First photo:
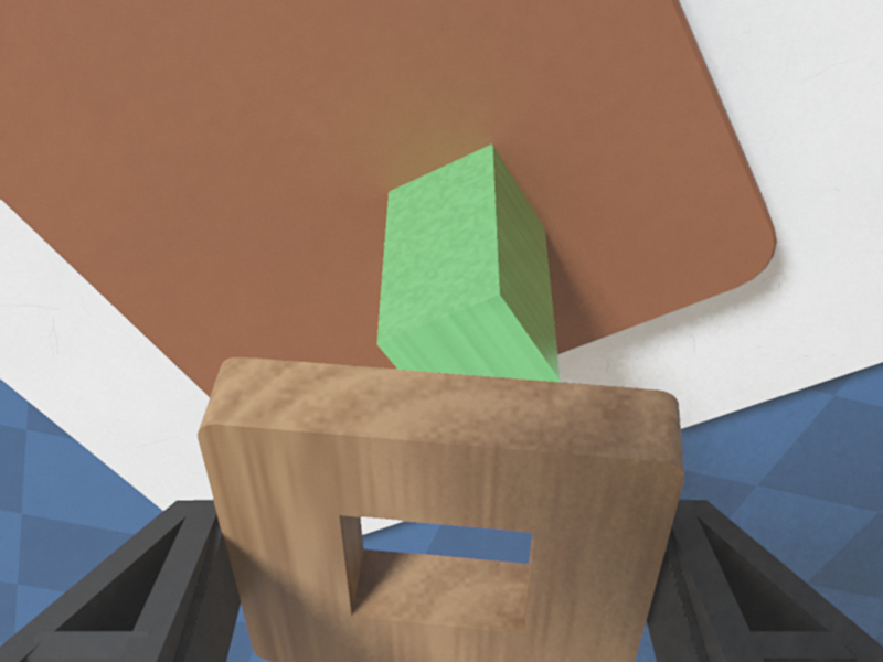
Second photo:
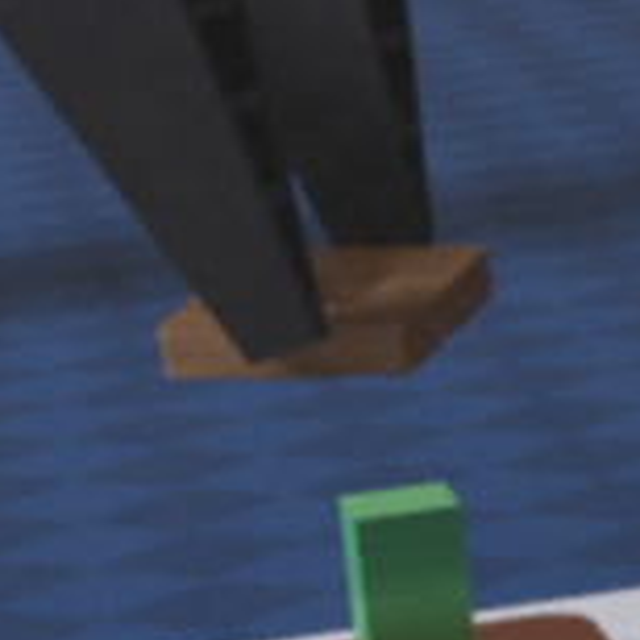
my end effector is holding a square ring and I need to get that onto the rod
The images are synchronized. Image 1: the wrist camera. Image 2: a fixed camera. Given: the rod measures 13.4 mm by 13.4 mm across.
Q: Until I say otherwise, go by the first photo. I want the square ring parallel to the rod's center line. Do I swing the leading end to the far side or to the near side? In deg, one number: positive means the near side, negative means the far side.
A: -1
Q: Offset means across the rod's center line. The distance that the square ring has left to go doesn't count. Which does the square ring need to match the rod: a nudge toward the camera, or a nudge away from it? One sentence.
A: It needs a nudge away from the camera.
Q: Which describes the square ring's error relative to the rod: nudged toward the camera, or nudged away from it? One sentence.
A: It's nudged toward the camera.
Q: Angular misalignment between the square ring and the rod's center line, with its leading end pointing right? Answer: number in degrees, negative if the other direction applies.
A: +6
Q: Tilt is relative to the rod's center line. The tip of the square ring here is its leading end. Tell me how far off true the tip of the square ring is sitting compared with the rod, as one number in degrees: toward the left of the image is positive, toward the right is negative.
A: -6°
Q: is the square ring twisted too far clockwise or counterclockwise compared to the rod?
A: clockwise
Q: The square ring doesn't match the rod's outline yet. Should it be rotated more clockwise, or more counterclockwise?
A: It should be rotated more counterclockwise.
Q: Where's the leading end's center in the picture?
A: [446, 507]
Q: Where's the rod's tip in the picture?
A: [470, 363]
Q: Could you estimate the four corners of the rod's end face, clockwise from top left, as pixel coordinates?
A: [377, 344], [499, 294], [560, 381], [444, 423]
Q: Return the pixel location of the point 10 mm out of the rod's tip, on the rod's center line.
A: [471, 440]
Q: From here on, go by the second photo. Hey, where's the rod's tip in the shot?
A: [399, 500]
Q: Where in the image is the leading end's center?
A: [332, 336]
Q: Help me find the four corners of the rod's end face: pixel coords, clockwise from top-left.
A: [338, 497], [443, 482], [460, 504], [354, 519]
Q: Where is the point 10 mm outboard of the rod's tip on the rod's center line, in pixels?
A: [390, 422]
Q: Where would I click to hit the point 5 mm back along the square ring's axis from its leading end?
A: [327, 297]
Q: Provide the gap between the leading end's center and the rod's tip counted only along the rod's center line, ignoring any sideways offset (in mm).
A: 21.6 mm
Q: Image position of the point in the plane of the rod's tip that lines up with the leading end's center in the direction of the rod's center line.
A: [352, 506]
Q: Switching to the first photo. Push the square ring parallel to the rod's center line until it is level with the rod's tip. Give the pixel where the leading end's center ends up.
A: [447, 323]
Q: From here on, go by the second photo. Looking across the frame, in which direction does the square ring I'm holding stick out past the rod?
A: To the left.
